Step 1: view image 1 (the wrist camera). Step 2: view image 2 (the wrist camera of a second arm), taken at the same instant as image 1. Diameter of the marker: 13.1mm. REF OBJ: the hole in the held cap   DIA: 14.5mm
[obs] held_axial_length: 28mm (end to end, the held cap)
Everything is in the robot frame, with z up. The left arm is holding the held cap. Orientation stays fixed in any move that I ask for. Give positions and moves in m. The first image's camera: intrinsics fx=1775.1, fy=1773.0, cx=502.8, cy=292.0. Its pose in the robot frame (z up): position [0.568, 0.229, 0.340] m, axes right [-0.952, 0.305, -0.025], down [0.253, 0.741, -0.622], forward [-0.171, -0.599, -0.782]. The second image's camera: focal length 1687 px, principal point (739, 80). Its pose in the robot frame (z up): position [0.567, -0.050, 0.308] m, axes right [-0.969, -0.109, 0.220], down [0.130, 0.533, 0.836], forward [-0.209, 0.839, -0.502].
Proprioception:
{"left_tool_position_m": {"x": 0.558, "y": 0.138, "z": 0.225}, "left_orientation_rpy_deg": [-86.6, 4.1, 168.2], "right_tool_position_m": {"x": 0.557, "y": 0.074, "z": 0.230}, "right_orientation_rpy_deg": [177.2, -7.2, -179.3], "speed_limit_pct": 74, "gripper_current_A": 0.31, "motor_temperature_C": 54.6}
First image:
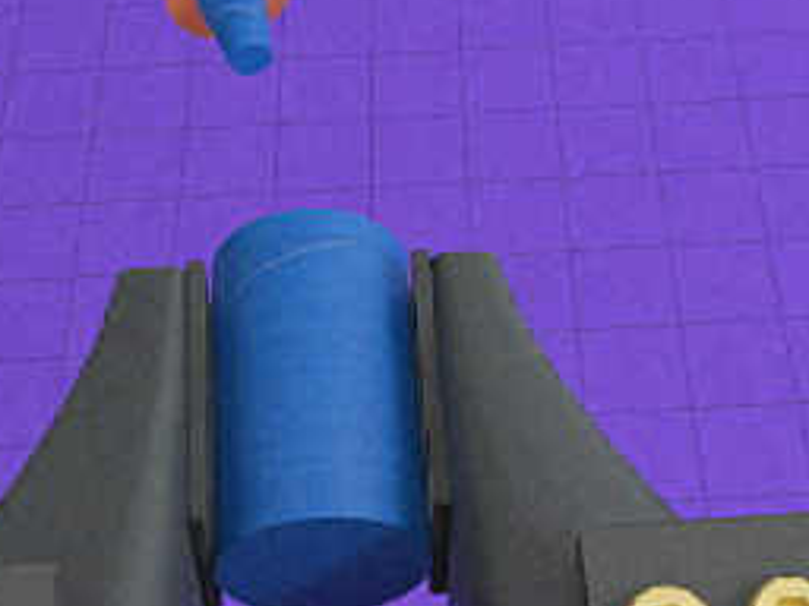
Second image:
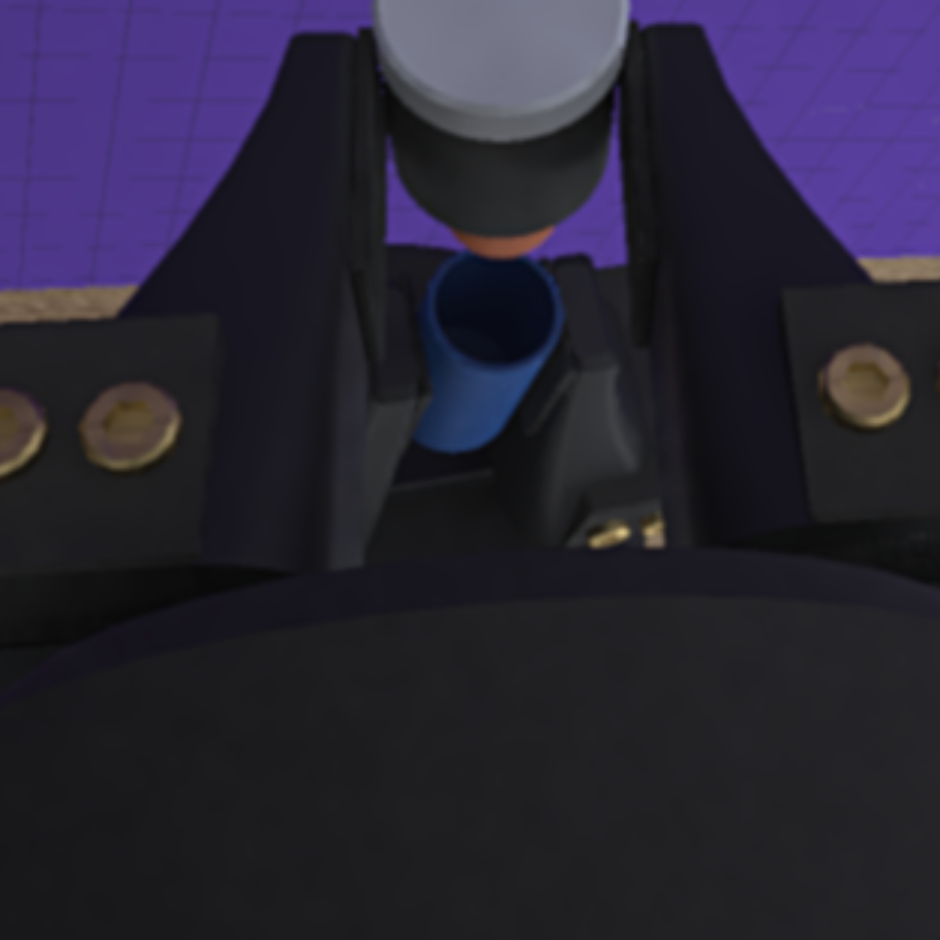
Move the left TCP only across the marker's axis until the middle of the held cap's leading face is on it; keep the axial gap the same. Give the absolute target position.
{"x": 0.557, "y": 0.138, "z": 0.227}

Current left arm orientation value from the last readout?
[-86.6, 4.1, 168.2]
